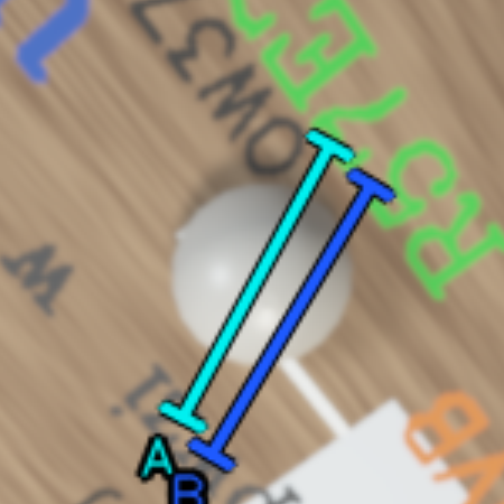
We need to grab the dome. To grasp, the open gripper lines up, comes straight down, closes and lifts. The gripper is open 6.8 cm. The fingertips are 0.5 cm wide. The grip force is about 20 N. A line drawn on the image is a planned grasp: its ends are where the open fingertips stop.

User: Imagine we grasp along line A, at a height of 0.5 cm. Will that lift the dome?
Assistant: Yes.
